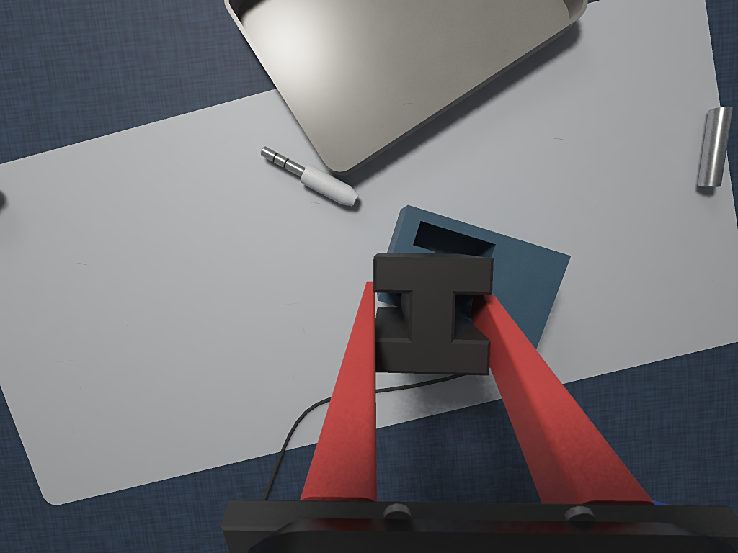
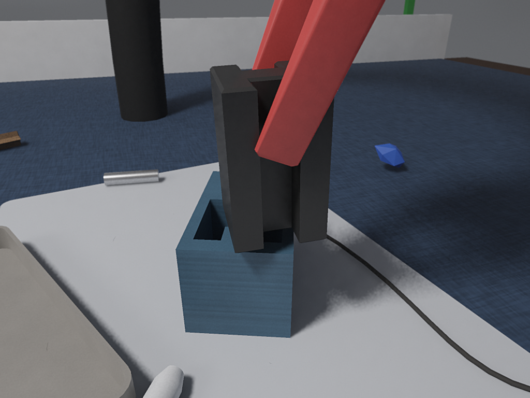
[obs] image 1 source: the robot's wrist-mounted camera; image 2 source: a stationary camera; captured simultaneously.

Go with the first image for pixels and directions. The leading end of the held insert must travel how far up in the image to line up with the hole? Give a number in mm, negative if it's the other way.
+11.2

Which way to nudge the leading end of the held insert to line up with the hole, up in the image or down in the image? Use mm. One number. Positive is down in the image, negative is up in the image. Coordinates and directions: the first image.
-11.2

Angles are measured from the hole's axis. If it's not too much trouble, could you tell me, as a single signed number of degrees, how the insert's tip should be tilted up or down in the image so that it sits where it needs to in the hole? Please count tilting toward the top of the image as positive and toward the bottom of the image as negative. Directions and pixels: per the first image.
+2°

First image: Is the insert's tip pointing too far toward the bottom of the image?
Yes

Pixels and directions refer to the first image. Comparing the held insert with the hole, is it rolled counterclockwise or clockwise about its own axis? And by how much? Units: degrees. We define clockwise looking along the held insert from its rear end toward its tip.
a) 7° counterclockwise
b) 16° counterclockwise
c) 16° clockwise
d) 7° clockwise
b

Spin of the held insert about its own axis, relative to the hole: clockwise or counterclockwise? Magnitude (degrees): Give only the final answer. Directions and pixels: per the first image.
16° counterclockwise

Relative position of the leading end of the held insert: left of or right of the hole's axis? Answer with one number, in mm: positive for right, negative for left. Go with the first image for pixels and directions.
-15.8

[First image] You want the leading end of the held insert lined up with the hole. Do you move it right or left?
right

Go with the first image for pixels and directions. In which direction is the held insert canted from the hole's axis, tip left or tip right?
right

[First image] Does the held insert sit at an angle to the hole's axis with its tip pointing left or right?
right

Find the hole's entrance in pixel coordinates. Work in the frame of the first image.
(445, 270)

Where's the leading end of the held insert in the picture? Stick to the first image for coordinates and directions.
(416, 292)

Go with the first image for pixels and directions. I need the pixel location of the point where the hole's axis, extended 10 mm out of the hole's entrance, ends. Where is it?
(449, 272)

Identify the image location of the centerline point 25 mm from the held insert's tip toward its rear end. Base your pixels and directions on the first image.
(420, 299)

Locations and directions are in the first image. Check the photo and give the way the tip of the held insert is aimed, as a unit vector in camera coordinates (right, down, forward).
[0.05, -0.08, 1.00]

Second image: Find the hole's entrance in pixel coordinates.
(242, 218)

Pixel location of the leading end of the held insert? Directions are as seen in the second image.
(270, 222)

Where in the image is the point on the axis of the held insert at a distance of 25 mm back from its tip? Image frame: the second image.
(269, 176)

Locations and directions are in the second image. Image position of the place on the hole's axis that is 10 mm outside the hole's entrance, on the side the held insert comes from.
(242, 201)

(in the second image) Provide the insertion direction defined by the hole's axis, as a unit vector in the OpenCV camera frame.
[0.00, 0.90, 0.44]

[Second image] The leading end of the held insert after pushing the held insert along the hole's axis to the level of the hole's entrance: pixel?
(270, 232)

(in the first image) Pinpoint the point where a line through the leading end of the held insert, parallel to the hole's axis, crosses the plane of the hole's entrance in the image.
(415, 290)

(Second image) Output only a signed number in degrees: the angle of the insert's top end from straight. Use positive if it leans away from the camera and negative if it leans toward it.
-3

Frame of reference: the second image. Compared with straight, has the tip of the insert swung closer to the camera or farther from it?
farther
